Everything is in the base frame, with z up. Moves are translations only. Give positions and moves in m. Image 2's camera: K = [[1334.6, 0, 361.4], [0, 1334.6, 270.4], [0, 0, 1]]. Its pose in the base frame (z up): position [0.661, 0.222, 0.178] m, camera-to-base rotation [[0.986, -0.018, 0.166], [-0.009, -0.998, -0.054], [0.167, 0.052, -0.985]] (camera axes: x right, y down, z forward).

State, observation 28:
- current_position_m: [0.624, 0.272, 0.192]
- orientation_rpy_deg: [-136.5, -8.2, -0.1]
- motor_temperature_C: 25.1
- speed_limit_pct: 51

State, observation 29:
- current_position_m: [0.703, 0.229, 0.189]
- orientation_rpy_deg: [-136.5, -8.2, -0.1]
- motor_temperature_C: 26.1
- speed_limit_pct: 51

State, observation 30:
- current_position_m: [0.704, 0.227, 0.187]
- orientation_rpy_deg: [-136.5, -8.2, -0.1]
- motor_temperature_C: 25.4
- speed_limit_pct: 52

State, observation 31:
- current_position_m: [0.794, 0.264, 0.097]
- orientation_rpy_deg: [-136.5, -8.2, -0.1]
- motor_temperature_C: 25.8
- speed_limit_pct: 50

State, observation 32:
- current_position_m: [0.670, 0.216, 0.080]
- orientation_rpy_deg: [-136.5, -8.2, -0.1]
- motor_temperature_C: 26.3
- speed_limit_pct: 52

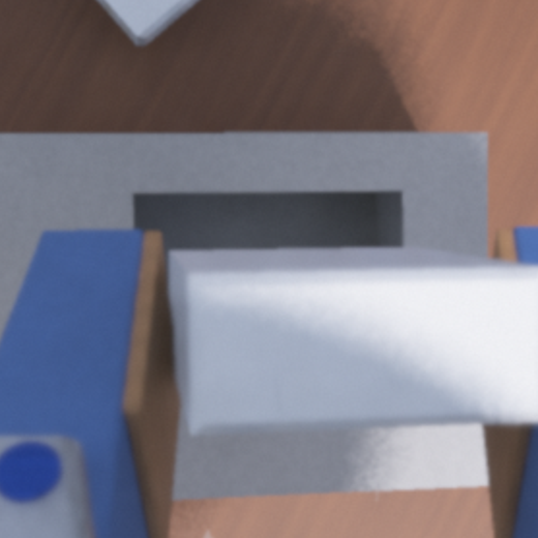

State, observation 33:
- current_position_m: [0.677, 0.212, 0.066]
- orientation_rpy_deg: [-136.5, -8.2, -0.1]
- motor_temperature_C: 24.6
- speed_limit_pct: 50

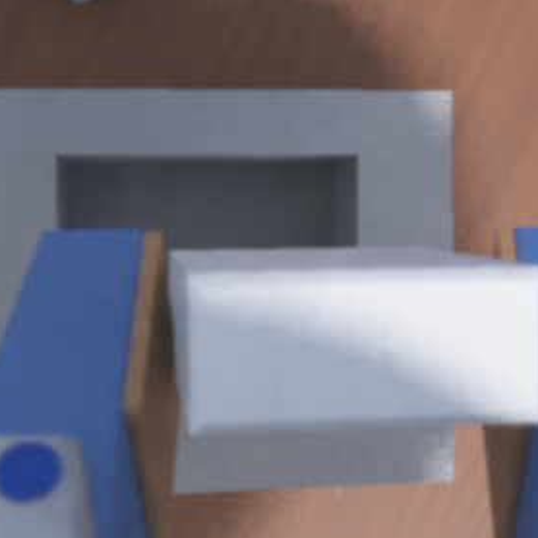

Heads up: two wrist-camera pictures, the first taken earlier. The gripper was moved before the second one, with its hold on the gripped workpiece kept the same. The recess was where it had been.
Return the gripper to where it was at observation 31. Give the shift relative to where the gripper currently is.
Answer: [0.117, 0.052, 0.031]
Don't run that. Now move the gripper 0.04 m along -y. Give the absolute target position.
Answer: [0.677, 0.172, 0.066]
